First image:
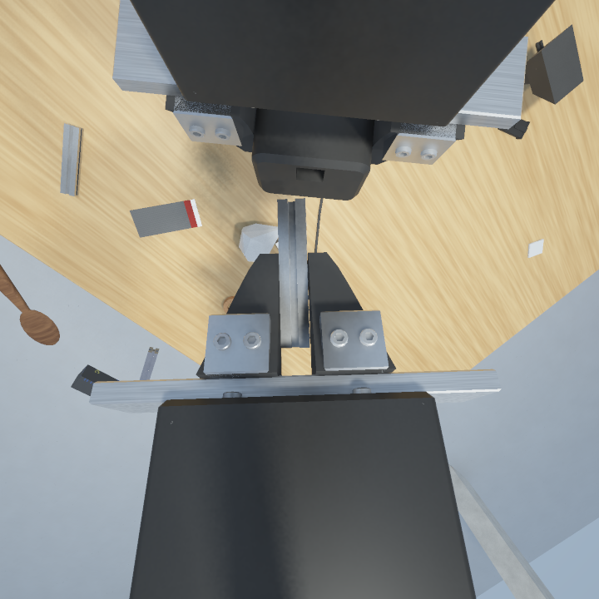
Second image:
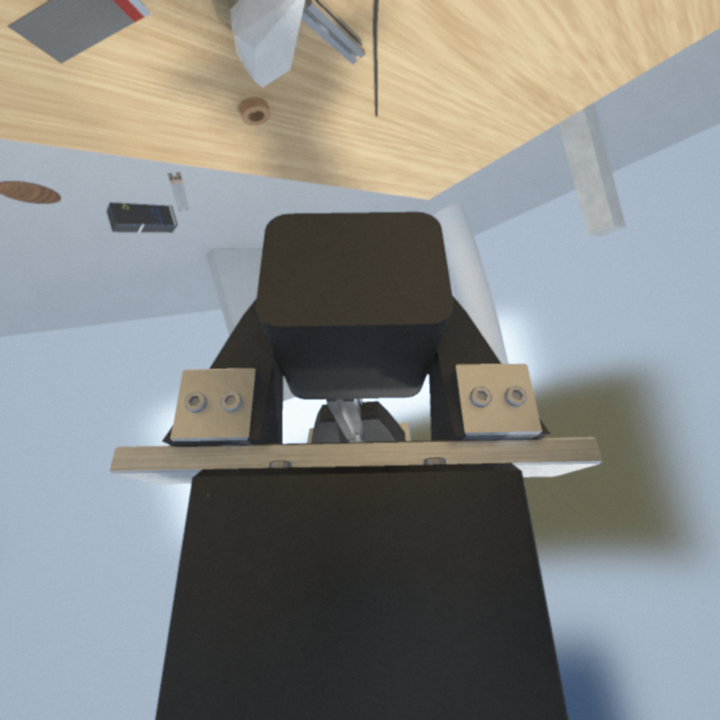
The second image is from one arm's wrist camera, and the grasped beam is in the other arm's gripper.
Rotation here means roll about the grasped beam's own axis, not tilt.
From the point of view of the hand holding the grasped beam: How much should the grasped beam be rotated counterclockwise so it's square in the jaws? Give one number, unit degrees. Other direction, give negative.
-3.5

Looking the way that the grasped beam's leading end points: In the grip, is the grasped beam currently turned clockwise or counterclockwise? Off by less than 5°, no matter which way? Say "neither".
neither
